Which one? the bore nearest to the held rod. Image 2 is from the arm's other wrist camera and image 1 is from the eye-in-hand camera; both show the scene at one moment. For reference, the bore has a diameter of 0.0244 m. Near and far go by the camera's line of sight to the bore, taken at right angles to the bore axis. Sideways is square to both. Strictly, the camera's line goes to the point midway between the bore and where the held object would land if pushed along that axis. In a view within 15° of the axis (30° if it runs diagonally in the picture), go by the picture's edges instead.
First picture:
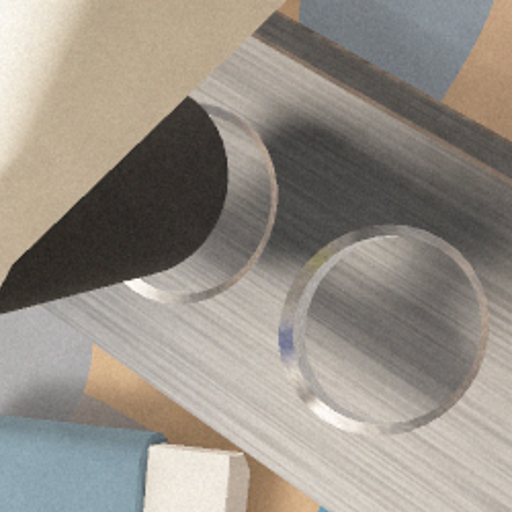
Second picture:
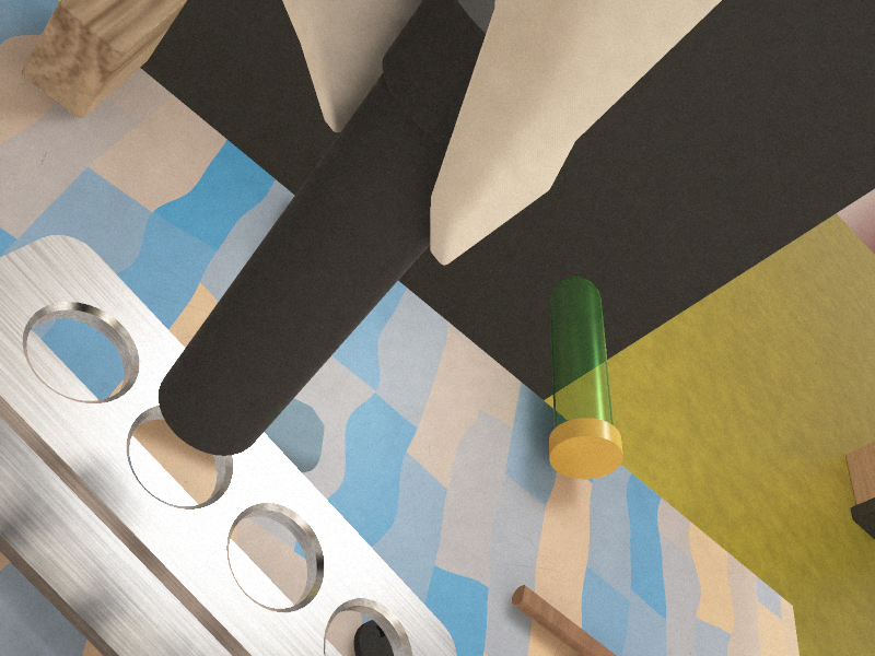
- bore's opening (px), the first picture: (182, 204)
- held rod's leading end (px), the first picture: (136, 180)
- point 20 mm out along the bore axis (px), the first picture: (114, 201)
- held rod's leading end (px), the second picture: (211, 408)
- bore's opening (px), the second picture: (182, 455)
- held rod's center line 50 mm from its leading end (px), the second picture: (331, 257)
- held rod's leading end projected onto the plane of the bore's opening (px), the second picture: (159, 455)
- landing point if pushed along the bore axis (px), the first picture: (219, 186)

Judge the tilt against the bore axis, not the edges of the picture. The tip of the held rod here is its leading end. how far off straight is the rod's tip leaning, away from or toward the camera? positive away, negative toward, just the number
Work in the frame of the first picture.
+4.6°

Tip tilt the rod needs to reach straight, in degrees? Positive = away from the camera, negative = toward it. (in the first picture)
-4.6°

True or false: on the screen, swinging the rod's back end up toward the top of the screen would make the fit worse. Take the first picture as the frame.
False

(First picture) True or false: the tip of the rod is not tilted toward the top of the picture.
False

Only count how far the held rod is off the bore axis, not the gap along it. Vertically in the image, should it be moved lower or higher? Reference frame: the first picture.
Lower

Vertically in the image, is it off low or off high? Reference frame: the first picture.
High

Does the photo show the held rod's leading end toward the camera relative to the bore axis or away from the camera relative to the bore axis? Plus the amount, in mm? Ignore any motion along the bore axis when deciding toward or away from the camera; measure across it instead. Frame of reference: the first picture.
toward, 5.1 mm

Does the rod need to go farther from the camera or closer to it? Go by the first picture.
Farther from the camera, by 5.1 mm.

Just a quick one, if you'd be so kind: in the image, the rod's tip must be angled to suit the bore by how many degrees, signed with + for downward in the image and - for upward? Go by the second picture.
-6.2°

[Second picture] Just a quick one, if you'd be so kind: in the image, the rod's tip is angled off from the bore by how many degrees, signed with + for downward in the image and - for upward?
+6.2°
